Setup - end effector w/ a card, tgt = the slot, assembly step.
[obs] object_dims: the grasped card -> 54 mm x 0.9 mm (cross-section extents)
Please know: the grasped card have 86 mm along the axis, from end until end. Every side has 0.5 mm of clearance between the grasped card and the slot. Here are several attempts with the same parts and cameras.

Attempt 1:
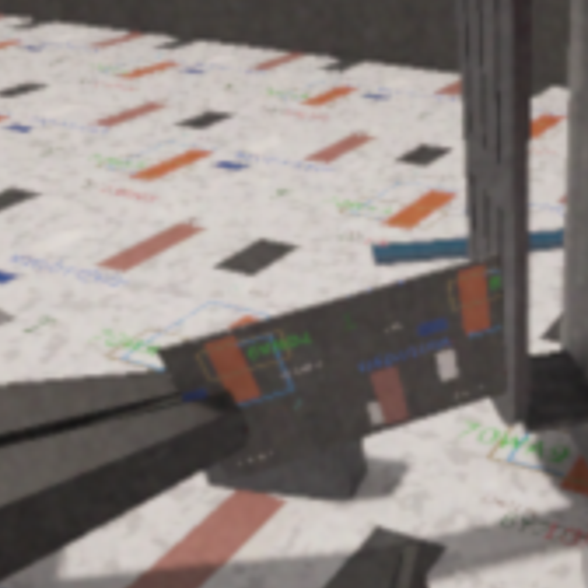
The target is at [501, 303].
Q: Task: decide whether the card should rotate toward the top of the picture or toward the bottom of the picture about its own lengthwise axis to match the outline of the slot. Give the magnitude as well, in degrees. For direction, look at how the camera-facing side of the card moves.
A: up, 16°
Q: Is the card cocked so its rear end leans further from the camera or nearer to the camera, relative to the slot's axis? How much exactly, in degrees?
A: further, 2°
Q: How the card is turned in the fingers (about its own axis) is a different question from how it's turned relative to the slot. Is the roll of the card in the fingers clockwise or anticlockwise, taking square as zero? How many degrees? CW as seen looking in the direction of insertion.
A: 0°
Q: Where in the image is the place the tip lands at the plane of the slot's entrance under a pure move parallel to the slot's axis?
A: [517, 327]
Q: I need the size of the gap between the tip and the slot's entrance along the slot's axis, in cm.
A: 0.41 cm

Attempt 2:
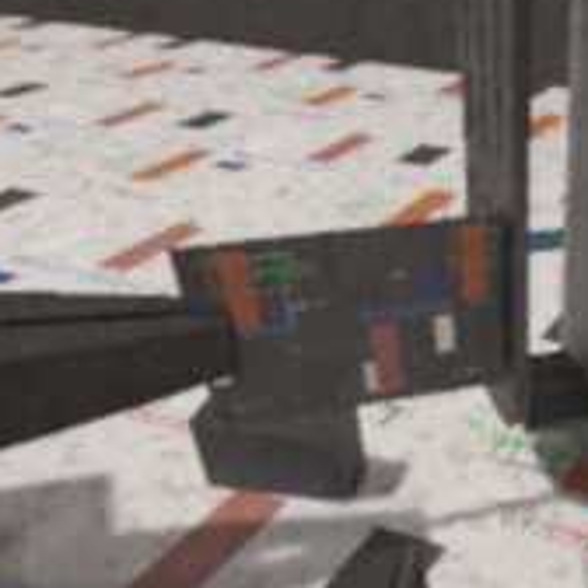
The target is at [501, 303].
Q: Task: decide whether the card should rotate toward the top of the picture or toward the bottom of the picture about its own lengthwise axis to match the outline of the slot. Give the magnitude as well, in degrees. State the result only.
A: 0°
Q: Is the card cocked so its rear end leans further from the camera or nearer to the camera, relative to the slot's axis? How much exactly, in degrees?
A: 0°
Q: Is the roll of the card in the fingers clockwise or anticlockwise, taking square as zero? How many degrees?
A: 0°
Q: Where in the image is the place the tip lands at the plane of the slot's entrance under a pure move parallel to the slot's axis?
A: [501, 303]
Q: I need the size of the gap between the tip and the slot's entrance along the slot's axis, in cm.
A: 0.01 cm

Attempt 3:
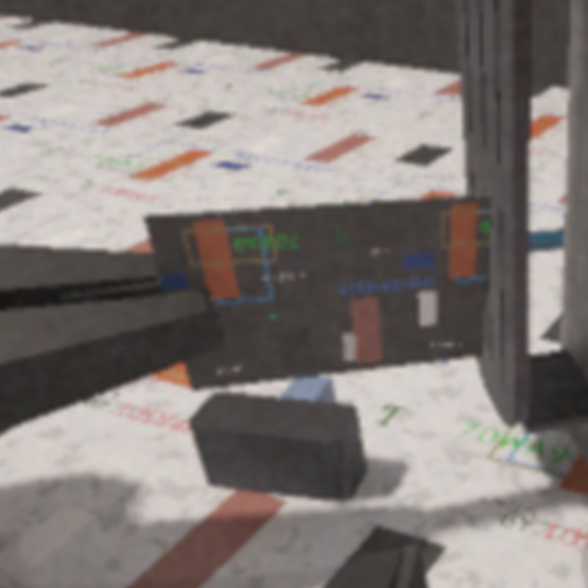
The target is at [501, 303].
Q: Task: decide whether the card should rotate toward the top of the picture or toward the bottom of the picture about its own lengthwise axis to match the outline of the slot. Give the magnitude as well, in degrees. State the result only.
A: up, 10°
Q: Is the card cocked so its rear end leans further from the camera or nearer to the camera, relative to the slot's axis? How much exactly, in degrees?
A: nearer, 1°
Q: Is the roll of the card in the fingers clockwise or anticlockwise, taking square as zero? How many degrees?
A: anticlockwise, 11°
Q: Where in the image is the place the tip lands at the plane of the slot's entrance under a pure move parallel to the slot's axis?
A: [500, 280]
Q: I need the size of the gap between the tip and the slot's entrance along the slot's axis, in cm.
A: 0.40 cm

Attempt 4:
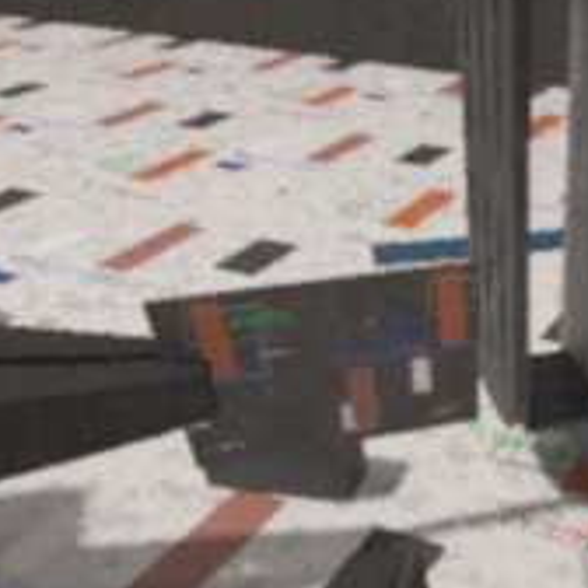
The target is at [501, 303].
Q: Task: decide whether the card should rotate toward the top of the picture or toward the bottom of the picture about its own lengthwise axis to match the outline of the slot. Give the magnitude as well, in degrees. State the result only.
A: up, 3°
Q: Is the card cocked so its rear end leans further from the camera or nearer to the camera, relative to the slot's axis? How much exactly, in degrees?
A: 0°
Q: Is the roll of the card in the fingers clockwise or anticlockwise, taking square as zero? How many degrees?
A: 0°
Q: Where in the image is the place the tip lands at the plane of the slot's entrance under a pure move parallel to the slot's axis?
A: [506, 341]
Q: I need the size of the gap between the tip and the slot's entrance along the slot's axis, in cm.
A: 0.89 cm

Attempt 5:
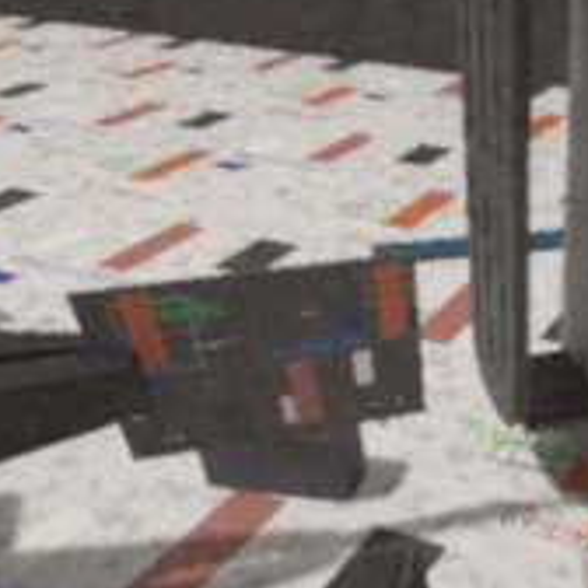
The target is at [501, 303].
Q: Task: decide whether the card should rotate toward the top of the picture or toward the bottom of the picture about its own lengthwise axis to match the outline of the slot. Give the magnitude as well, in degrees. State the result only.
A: up, 5°
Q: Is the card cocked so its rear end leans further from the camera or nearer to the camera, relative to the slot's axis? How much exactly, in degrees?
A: 0°
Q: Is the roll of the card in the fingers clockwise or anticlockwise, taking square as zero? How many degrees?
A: clockwise, 5°
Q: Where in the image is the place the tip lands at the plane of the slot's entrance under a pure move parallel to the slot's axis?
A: [503, 325]
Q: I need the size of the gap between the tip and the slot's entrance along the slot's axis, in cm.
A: 2.51 cm
